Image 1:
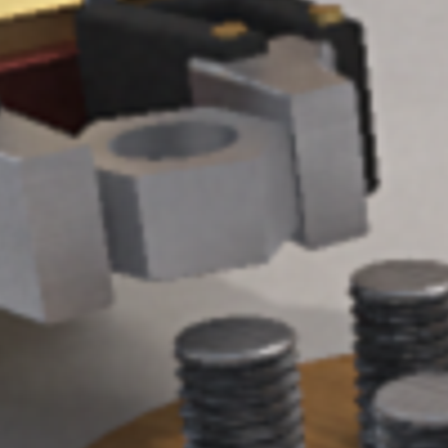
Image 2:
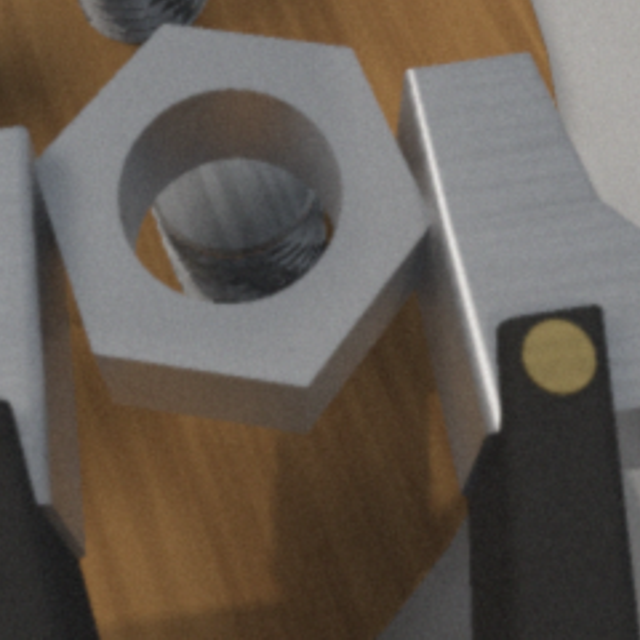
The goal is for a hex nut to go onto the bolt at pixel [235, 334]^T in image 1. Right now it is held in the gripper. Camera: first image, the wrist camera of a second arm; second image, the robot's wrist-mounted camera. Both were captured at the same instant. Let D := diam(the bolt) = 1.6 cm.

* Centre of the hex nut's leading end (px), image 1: x=187, y=244
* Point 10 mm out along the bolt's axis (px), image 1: x=228, y=258
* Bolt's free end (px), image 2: x=232, y=170
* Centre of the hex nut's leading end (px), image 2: x=236, y=255
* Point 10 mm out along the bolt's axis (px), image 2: x=221, y=125
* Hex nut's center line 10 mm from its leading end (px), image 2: x=231, y=209
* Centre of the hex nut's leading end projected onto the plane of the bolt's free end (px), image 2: x=245, y=290
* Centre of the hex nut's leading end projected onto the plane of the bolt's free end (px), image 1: x=193, y=312
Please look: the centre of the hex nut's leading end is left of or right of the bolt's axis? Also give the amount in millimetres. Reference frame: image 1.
5 mm left
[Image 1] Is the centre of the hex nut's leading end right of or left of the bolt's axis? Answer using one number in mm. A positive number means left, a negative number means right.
5
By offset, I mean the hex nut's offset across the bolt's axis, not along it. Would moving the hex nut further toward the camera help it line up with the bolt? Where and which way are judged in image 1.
Yes
